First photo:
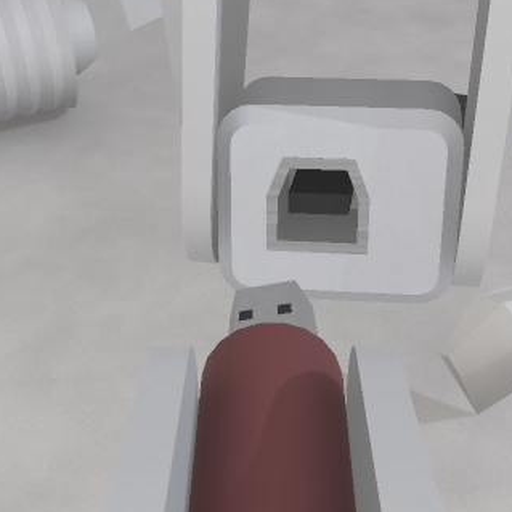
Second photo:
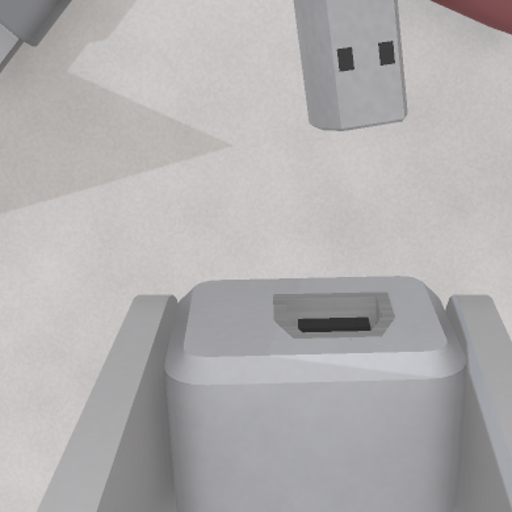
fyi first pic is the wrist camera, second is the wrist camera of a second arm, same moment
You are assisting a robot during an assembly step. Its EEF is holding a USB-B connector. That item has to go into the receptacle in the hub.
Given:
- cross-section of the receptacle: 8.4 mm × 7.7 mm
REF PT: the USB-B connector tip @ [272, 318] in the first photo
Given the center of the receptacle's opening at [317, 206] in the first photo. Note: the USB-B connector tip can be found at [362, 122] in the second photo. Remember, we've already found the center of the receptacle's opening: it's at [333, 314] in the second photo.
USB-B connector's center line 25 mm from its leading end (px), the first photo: [272, 469]
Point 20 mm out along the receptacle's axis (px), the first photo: [298, 272]
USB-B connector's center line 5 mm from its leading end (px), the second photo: [355, 63]
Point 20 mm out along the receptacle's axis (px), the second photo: [334, 83]
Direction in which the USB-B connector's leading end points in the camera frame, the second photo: [0.13, 0.92, 0.36]
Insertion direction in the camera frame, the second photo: [0.01, 0.89, 0.45]
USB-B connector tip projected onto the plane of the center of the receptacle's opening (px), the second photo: [359, 287]
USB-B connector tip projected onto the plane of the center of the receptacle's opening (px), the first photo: [289, 263]

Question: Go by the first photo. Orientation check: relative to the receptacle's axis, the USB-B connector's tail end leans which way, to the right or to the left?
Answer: Right

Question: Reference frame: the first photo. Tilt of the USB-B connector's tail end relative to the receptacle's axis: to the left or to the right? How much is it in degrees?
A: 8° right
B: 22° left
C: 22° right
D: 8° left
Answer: A

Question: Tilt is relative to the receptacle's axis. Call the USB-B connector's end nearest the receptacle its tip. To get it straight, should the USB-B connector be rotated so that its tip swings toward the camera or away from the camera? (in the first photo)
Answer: Away from the camera

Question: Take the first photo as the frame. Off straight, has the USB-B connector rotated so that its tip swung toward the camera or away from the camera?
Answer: Toward the camera

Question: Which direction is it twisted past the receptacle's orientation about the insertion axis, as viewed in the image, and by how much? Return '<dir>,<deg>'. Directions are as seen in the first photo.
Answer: counterclockwise,10

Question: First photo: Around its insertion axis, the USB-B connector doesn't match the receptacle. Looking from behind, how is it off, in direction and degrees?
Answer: Counter-clockwise by 10°

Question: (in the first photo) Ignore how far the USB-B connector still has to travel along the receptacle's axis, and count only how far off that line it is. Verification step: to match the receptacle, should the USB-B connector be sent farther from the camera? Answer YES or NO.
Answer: NO

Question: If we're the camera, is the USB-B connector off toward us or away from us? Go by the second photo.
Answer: away from us

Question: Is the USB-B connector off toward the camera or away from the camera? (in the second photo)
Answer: away from the camera
